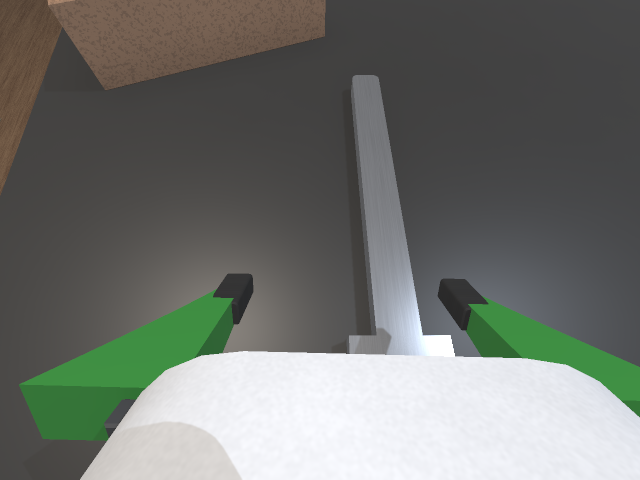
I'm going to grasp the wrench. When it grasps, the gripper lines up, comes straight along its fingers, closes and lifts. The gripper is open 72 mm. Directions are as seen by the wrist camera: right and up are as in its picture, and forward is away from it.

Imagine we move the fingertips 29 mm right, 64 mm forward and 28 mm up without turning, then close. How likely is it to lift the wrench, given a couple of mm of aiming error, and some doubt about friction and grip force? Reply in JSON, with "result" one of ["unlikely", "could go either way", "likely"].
{"result": "likely"}

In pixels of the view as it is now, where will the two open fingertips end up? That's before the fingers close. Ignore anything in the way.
[324, 222] and [442, 225]
